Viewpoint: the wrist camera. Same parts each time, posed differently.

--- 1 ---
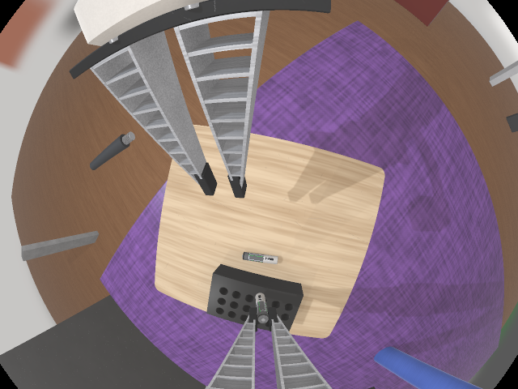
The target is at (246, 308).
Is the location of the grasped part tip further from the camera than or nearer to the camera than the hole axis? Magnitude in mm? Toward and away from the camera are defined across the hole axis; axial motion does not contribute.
30 mm nearer
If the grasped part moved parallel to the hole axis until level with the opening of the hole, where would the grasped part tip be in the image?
(261, 291)

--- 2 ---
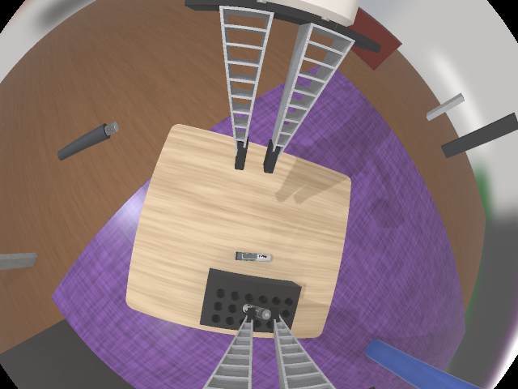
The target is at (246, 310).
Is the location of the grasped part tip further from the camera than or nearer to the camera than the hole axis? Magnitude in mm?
5 mm nearer
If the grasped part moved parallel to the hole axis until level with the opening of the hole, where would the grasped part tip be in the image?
(246, 306)
